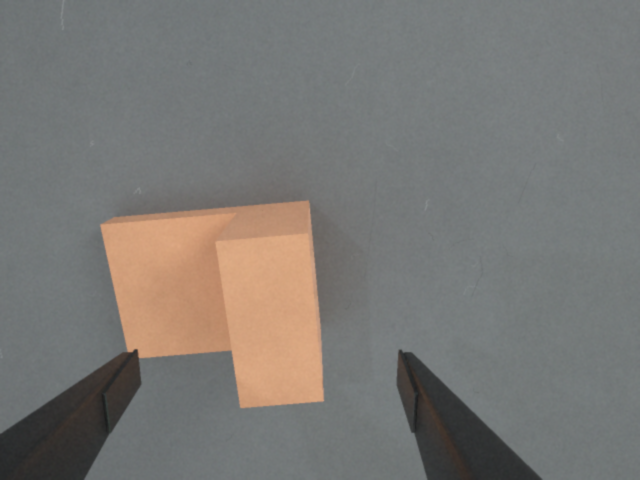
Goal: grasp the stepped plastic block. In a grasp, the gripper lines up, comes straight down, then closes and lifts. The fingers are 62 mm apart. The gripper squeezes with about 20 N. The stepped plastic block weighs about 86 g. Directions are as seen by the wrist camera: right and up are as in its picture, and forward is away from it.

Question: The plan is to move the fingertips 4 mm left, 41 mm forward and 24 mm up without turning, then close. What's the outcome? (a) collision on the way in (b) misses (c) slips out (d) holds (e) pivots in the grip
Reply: d

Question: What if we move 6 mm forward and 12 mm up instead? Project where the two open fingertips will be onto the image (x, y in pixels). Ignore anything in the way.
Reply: [148, 314] and [392, 315]
